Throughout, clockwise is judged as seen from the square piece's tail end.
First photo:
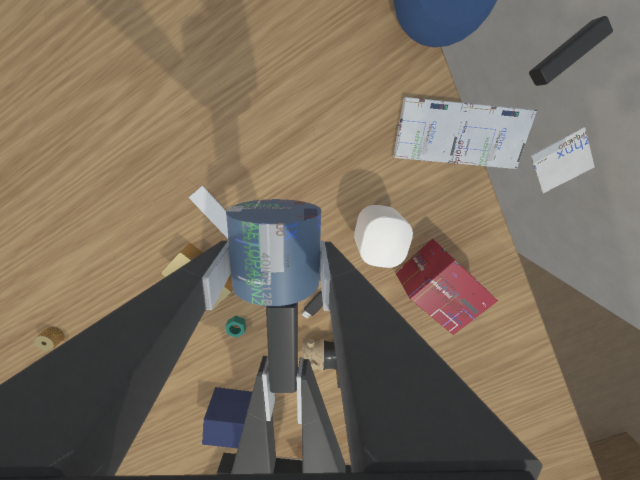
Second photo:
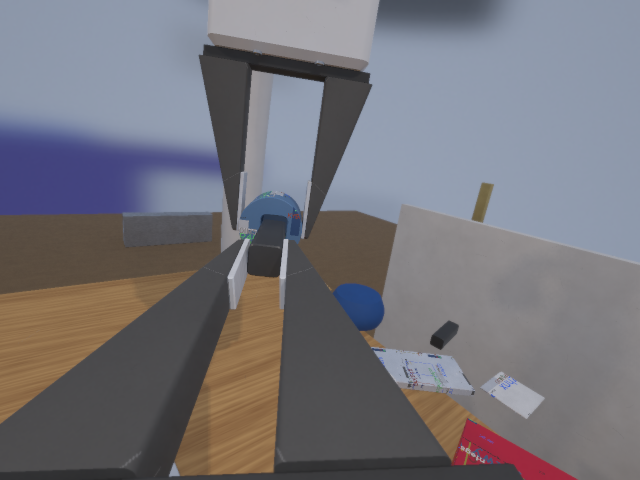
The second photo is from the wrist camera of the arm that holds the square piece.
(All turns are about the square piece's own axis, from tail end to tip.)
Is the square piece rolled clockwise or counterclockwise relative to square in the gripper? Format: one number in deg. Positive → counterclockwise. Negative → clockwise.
-6
